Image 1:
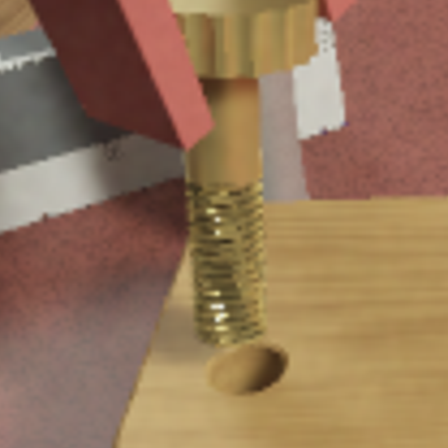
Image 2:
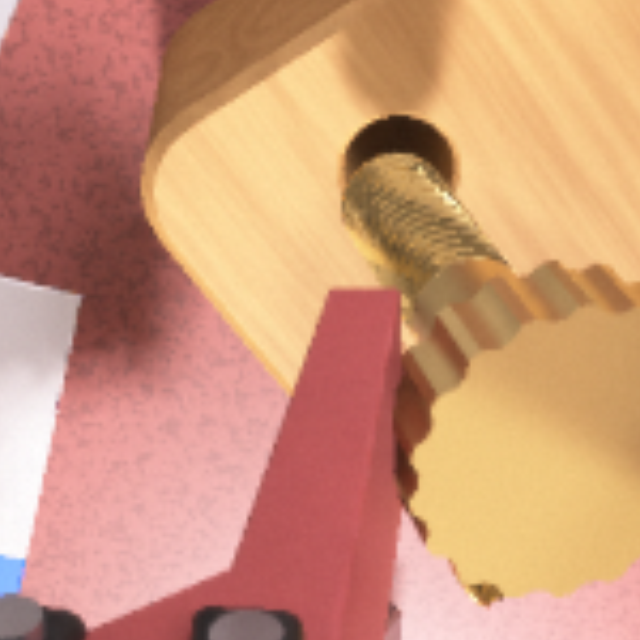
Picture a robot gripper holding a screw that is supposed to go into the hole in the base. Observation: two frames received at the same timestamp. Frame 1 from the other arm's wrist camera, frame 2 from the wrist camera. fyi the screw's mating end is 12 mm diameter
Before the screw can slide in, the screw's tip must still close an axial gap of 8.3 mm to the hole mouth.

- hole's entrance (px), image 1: x=246, y=366
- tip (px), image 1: x=231, y=332
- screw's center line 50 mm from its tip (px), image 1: x=216, y=22
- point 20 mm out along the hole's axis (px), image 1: x=223, y=270
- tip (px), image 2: x=391, y=200
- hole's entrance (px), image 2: x=398, y=169
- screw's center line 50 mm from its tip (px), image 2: x=555, y=431
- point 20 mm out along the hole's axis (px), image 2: x=411, y=248
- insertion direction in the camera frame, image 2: [-0.14, -0.30, 0.94]
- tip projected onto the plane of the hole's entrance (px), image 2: x=386, y=169
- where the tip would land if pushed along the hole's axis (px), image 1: x=240, y=371

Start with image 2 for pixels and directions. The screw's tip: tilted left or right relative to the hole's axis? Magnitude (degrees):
left, 13°

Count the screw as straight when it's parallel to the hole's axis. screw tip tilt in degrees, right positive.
-13

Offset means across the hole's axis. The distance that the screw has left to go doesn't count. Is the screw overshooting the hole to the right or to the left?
left
